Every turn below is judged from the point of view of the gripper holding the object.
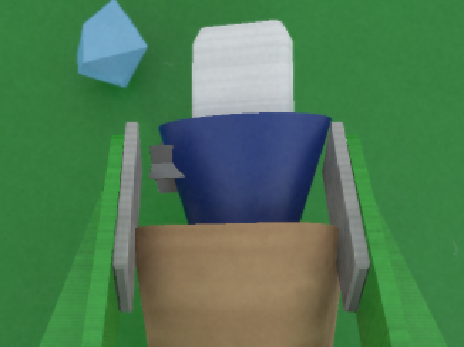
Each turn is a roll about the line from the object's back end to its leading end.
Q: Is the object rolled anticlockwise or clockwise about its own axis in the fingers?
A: anticlockwise
